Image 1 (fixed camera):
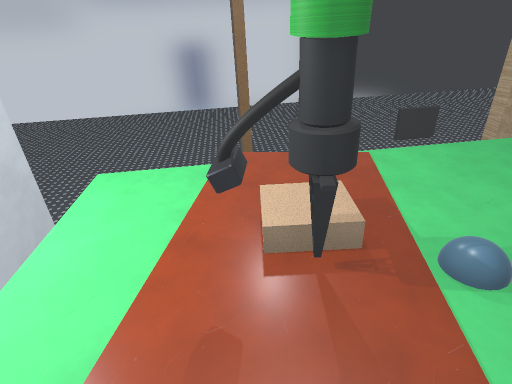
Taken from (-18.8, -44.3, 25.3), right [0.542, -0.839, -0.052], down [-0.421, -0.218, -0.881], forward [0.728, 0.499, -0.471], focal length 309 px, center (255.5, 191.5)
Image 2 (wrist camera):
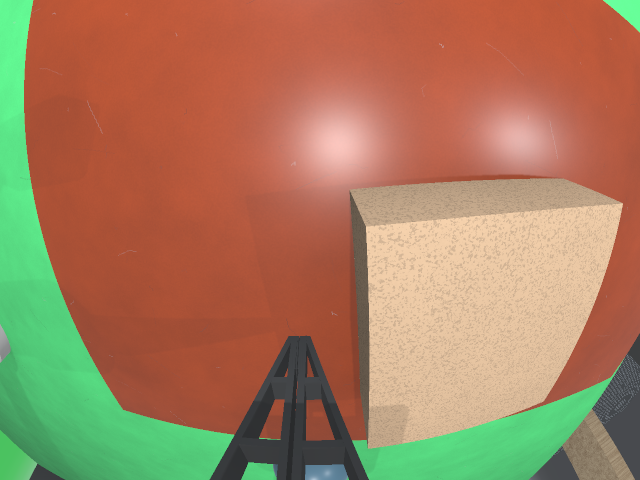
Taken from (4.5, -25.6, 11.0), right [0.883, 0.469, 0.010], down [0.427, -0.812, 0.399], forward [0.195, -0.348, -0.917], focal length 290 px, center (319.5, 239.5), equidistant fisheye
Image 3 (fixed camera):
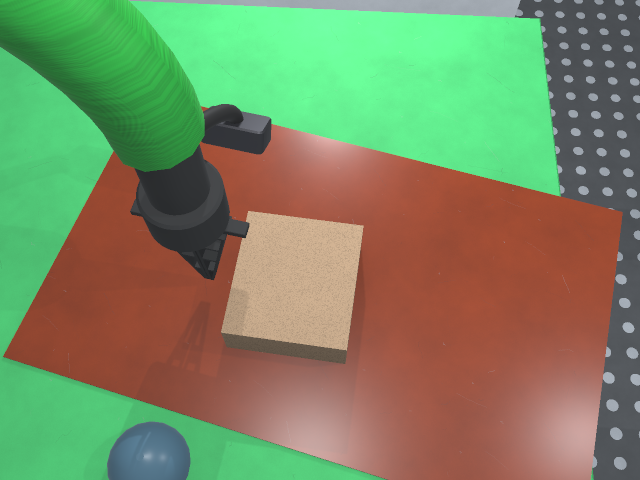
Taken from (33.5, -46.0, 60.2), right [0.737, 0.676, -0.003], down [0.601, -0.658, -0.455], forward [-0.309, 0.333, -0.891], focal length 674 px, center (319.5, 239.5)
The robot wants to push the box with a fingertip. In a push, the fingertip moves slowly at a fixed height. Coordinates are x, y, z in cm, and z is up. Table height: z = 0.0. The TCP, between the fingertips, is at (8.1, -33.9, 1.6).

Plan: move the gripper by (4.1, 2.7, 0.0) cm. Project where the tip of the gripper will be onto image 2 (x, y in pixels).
(410, 331)

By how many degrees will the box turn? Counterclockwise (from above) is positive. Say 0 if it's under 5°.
0

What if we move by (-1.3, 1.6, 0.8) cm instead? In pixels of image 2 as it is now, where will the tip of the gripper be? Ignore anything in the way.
(286, 318)

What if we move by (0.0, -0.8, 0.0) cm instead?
(292, 353)

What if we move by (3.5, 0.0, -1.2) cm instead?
(362, 347)

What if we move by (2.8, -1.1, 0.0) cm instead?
(341, 374)
